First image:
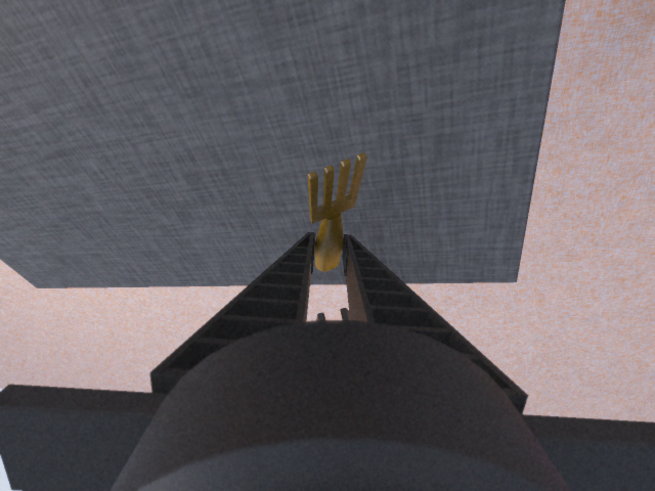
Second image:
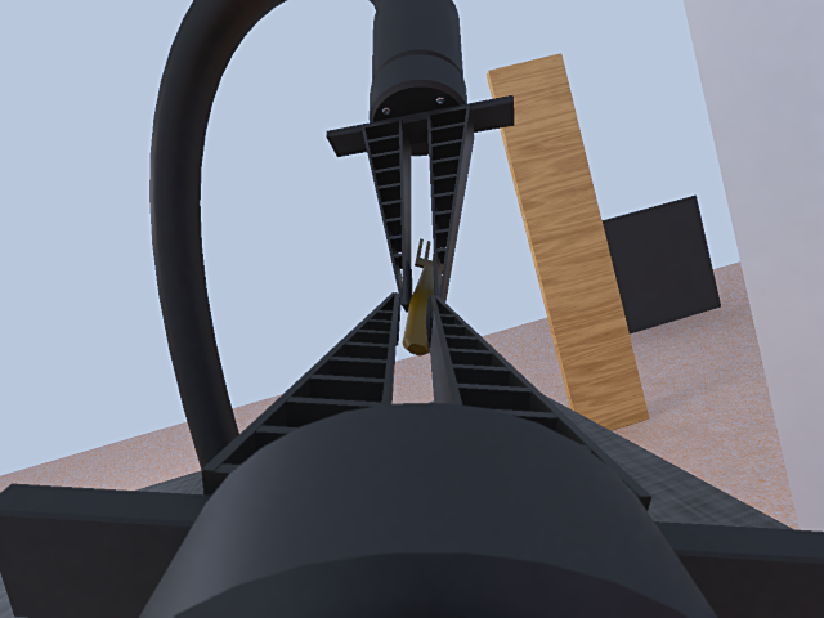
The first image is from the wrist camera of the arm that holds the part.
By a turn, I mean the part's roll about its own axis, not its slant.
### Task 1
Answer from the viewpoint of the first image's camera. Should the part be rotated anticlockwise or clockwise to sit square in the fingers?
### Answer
Clockwise

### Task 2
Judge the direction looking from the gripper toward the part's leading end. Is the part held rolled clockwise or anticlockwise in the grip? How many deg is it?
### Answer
26 degrees anticlockwise

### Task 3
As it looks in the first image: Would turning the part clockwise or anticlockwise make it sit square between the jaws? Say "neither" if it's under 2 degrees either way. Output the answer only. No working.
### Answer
Clockwise
